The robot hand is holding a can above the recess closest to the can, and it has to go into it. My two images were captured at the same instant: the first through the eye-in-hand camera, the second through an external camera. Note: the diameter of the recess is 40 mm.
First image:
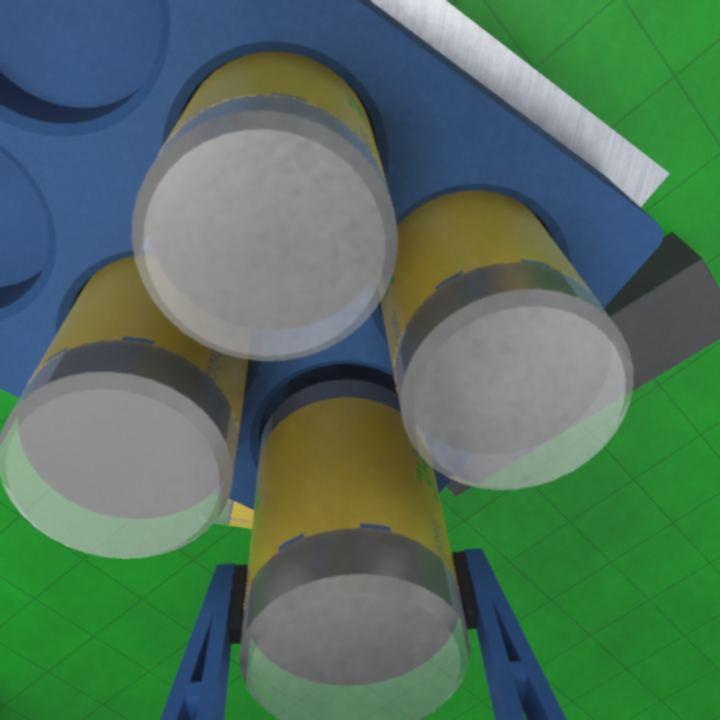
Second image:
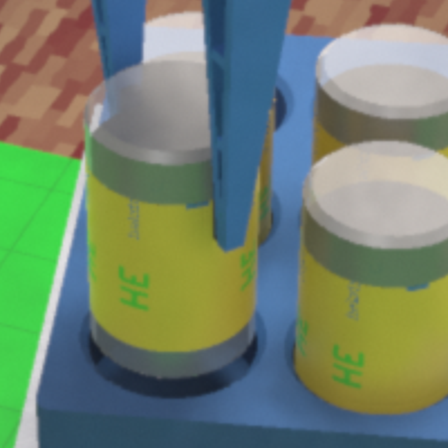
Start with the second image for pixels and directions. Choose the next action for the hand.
It's lined up and straight, so push it straight in.
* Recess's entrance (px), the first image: (343, 441)
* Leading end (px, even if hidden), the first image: (343, 446)
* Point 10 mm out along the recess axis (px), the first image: (345, 467)
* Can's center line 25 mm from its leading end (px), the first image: (347, 516)
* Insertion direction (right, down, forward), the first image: [-0.06, -0.48, 0.87]
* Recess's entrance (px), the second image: (173, 335)
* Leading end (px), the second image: (173, 329)
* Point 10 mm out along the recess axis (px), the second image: (173, 302)
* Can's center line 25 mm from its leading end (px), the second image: (172, 245)
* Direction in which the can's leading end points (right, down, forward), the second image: [0.00, 0.79, 0.61]
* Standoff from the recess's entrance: 1.9 mm
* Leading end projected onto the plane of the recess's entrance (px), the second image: (173, 335)
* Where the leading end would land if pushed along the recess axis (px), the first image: (343, 441)
